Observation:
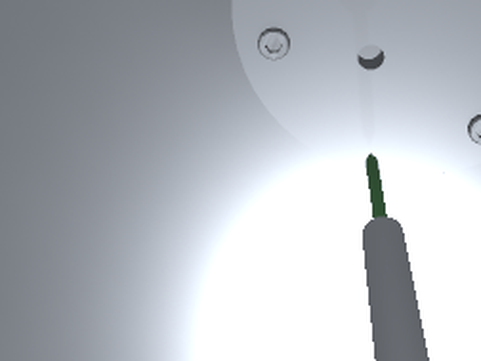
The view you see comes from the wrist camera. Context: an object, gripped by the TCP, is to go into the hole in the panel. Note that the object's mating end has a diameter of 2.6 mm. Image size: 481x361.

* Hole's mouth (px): [370, 57]
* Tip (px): [370, 154]
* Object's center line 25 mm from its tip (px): [378, 208]
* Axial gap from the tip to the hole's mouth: 1.6 mm
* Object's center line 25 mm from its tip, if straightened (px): [378, 208]
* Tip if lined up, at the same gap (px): [371, 59]
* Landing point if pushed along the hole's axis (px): [369, 151]
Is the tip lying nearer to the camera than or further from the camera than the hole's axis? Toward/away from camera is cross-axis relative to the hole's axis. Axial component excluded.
Further
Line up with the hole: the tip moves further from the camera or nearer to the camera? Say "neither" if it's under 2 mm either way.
Nearer
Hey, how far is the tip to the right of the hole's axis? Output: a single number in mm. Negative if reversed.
-3.6
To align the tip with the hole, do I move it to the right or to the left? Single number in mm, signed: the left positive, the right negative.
-3.6
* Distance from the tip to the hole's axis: 21.3 mm
